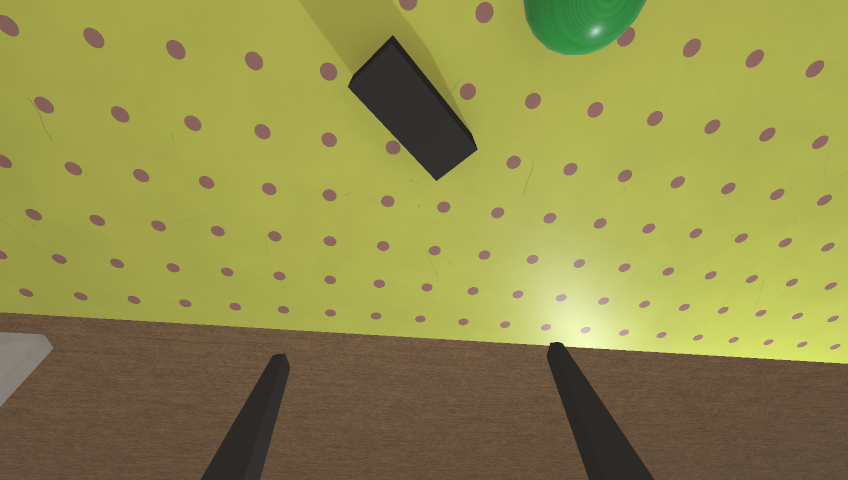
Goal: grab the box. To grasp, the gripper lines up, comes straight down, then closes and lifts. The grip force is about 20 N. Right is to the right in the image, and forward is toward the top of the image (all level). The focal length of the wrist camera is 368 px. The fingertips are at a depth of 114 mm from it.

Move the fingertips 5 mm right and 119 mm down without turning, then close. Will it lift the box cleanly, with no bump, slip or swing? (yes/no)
no

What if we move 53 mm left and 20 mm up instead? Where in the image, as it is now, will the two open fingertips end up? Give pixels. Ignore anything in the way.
(59, 434) and (372, 419)

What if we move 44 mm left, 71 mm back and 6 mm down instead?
(224, 450) and (411, 441)

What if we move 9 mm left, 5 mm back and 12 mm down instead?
(273, 338) and (509, 328)
